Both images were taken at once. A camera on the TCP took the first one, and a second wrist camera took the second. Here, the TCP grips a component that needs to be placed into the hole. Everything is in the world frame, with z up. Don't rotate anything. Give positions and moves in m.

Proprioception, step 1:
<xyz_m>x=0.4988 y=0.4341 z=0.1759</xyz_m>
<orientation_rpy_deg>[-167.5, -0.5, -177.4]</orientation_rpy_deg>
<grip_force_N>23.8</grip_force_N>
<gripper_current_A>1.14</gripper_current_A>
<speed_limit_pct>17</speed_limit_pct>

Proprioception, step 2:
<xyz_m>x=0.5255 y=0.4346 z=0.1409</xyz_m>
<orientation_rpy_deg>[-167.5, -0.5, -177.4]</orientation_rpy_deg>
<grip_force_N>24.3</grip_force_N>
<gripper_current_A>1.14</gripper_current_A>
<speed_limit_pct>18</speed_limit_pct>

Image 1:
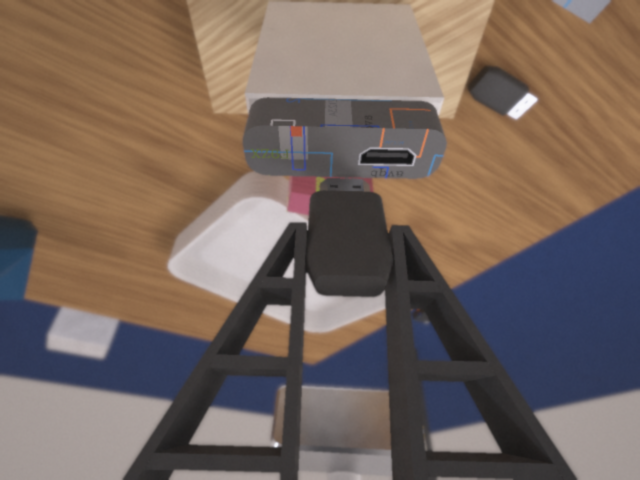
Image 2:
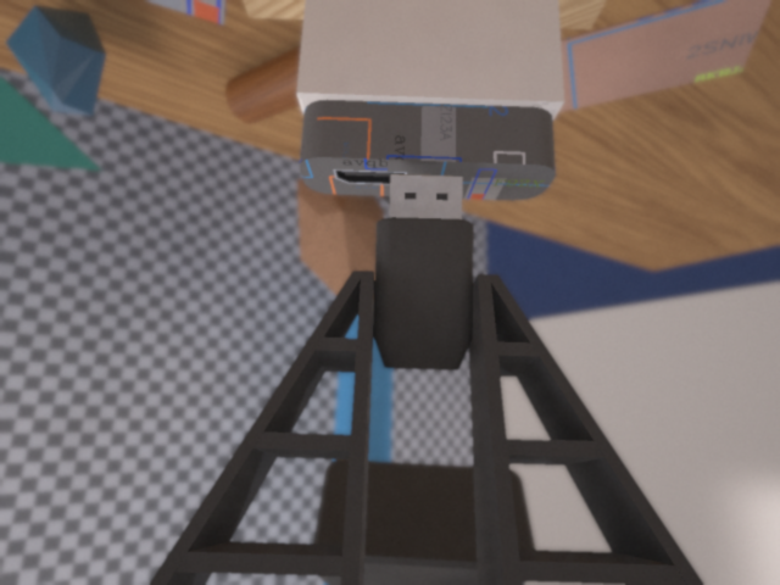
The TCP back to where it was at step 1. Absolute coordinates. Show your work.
Now at x=0.5255 y=0.4346 z=0.1409
Move by x=-0.0267 y=-0.0005 z=0.0350
x: 0.5255 - 0.0267 = 0.4988
y: 0.4346 - 0.0005 = 0.4341
z: 0.1409 + 0.0350 = 0.1759
Final answer: x=0.4988 y=0.4341 z=0.1759

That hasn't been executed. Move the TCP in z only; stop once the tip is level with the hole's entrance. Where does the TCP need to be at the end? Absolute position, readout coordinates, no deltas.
x=0.5255 y=0.4346 z=0.1373
